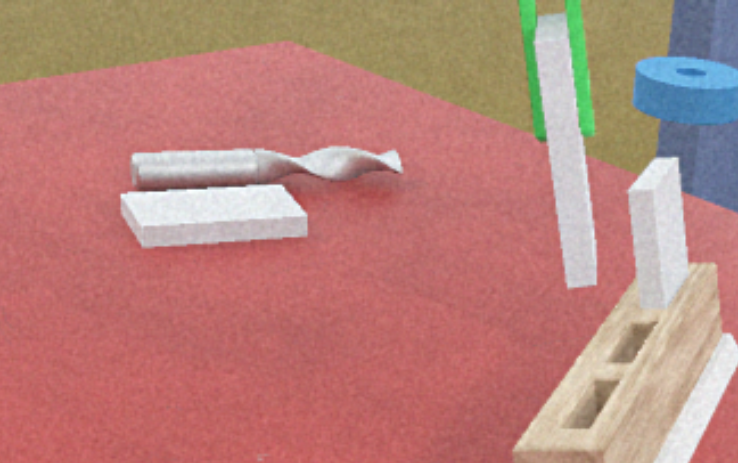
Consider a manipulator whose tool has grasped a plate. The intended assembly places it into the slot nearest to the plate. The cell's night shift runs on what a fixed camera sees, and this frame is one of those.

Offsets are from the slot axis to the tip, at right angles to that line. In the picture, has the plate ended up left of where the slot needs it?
No
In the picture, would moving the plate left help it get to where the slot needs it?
Yes
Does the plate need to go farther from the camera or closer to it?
Closer to the camera, by 6.3 mm.
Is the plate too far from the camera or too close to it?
Too far from the camera, by 6.3 mm.
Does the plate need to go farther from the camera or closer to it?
Closer to the camera, by 6.3 mm.
